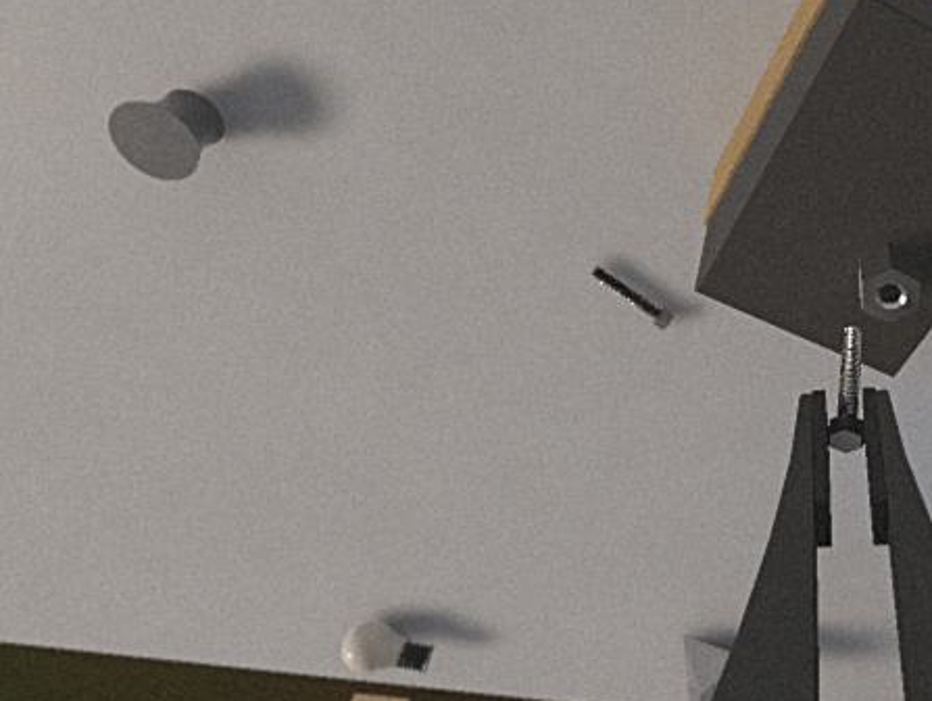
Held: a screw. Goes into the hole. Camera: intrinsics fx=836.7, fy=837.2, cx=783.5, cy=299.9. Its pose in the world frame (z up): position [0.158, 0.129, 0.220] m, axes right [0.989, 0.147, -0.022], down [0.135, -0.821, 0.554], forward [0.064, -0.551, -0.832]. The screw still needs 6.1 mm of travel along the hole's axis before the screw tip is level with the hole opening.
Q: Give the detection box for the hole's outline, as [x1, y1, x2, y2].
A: [879, 286, 902, 306]
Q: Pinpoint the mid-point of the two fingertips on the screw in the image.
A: [844, 409]
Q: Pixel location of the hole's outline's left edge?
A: [879, 297]
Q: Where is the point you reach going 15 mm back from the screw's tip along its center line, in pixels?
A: [849, 385]
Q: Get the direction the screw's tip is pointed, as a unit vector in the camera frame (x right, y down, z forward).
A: [0.11, -0.63, 0.76]
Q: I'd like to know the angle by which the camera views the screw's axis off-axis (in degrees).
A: 42
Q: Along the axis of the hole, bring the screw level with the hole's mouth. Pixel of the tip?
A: [851, 315]
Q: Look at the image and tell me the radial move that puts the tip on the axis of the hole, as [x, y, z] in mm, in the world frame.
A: [6.9, 6.0, 0.0]
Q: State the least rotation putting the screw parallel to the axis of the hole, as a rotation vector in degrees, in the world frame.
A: [-7, 4, 0]
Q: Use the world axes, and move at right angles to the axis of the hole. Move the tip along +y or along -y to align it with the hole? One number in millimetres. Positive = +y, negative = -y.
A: 6.0
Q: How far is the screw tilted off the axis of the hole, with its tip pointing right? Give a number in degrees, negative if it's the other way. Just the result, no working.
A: 6
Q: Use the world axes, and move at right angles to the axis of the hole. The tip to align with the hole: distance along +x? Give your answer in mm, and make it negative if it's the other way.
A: 6.9
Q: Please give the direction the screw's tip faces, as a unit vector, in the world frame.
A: [0.07, 0.12, -0.99]
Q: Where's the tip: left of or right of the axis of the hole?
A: left
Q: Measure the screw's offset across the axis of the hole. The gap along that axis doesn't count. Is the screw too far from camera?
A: Yes
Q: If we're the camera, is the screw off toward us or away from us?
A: away from us
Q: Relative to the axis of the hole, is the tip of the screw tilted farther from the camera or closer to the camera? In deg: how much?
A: 5° closer
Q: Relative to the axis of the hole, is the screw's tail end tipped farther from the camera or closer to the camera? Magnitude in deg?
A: 5° farther
